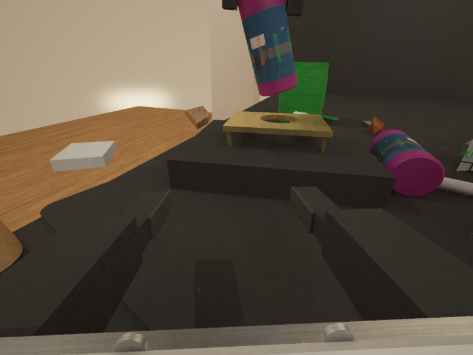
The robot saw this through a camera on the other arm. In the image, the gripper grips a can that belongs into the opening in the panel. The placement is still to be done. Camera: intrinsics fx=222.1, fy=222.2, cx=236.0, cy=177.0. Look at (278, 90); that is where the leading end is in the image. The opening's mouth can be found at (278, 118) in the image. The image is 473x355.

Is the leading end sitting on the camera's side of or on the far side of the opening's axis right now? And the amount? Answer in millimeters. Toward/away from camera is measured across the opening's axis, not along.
Unclear from this view: probably between 9.0 mm to the camera's side and 13.0 mm to the far side. A closer look or another angle would help.
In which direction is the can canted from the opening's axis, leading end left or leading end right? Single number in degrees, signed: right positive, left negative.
+17
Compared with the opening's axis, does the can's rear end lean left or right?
Left
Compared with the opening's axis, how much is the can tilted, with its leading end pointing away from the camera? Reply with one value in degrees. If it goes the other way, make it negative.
+4
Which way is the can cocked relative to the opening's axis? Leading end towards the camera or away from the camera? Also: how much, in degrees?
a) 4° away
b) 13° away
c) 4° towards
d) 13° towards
a
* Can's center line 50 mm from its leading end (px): (267, 38)
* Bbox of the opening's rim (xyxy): [259, 114, 298, 123]
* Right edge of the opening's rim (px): (298, 119)
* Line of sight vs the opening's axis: 78°
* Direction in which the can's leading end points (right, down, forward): [0.29, 0.85, 0.45]
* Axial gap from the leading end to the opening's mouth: 29.5 mm
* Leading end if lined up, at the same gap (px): (281, 90)
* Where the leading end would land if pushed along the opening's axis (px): (275, 118)
